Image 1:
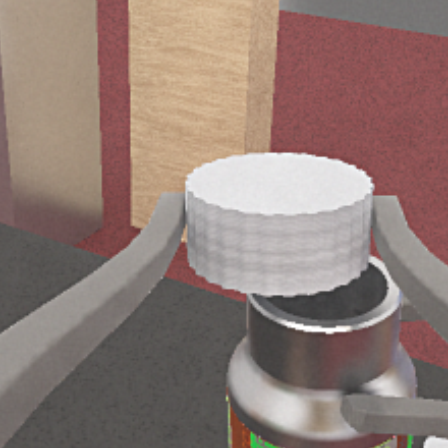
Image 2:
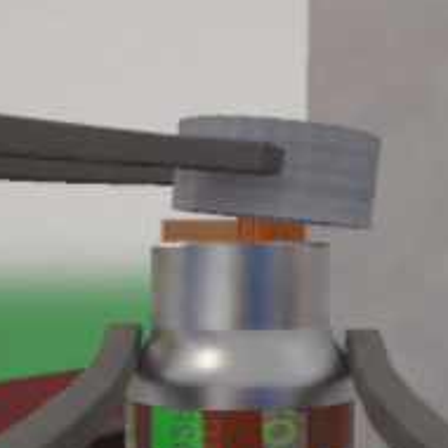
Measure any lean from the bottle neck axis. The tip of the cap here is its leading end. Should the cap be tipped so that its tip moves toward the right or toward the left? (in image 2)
Its tip should move toward the right.
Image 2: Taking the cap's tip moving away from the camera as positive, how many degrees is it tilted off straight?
2°
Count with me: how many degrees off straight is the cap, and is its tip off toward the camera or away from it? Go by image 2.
2 degrees, away from the camera.
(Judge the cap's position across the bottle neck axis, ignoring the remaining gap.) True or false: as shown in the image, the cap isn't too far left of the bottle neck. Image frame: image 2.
True
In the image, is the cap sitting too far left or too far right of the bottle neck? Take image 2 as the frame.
Right
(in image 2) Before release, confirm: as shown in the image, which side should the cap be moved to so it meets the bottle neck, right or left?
Left
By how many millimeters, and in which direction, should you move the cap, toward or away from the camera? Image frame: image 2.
8 mm toward the camera
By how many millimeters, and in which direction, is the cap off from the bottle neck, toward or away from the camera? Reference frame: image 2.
8 mm away from the camera
